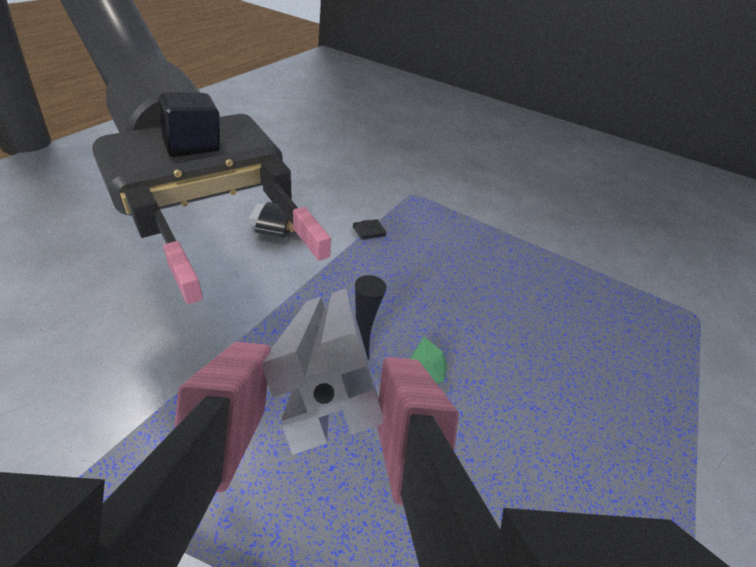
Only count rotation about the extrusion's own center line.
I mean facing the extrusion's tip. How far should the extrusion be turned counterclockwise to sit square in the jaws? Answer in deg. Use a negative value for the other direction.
24
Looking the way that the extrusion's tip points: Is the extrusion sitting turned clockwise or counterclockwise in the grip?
counterclockwise
